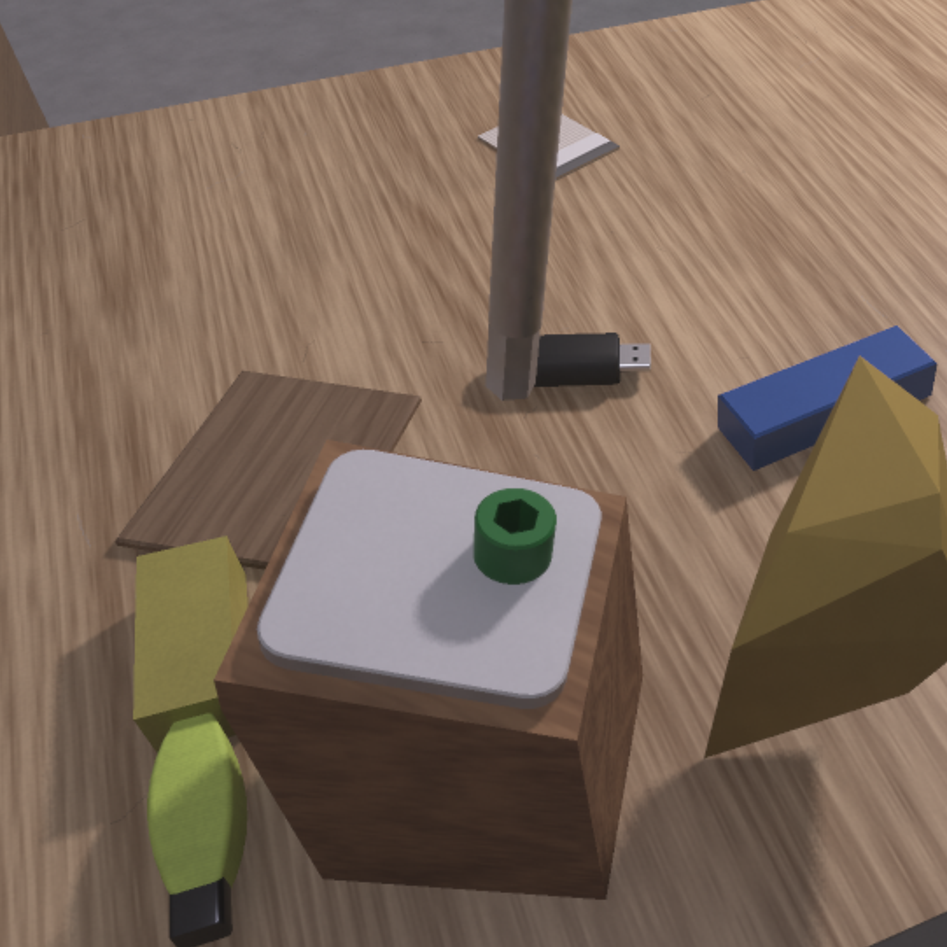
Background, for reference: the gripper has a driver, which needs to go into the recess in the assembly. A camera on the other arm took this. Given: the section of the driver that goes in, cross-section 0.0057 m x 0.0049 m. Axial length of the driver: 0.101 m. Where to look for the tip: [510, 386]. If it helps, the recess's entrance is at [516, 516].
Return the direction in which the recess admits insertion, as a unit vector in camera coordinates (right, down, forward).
[-0.22, 0.67, 0.71]
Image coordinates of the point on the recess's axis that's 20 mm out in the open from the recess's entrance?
[525, 408]
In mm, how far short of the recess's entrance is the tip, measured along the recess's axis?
23 mm
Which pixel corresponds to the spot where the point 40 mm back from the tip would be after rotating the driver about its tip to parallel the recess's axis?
[533, 68]
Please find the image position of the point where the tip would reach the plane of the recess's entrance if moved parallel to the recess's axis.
[501, 514]
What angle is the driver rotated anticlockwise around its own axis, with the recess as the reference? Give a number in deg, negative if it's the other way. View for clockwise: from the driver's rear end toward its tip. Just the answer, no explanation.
-7
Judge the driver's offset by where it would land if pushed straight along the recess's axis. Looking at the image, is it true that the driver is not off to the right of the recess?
Yes
